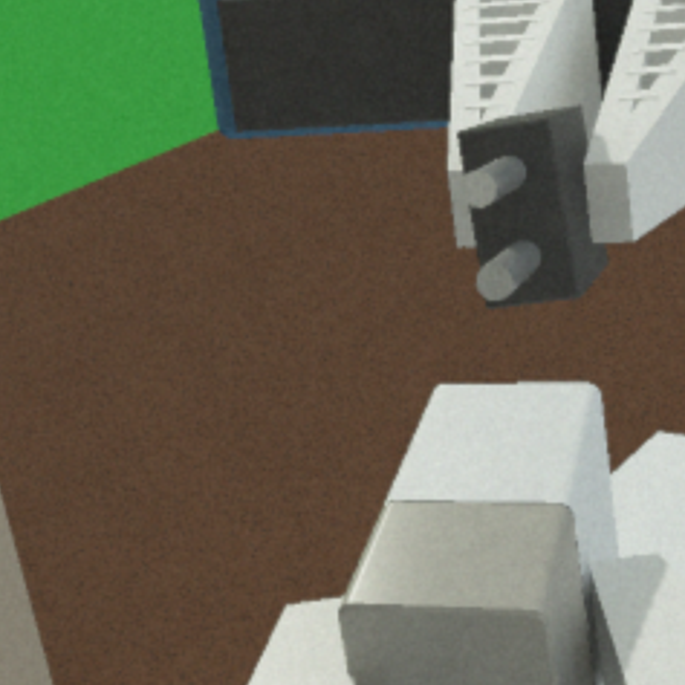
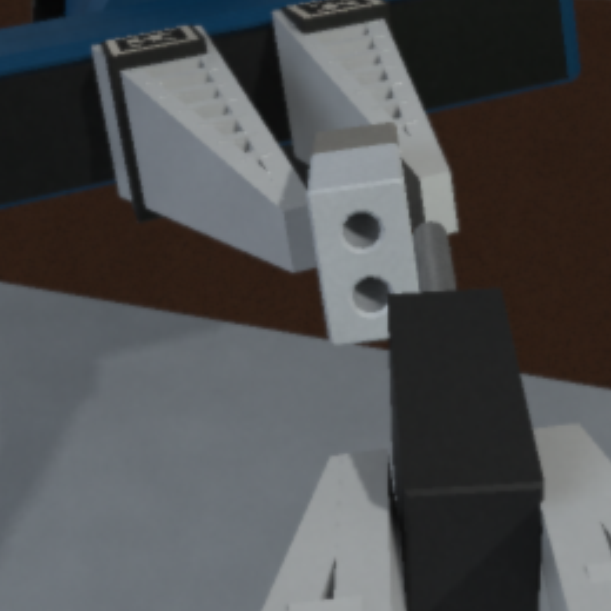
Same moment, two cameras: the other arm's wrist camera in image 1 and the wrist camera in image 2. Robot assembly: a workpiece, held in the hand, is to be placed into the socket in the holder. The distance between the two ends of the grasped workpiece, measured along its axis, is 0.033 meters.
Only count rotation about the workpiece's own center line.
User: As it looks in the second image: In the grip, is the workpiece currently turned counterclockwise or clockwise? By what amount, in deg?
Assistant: clockwise, 6°

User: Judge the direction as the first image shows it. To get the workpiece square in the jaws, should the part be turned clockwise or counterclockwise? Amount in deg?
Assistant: clockwise, 6°

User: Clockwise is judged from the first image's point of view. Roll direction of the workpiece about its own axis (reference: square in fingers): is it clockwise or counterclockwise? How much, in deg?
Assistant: counterclockwise, 6°

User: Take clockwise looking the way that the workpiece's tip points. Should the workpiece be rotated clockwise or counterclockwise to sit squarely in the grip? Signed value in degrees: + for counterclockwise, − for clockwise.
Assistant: 6
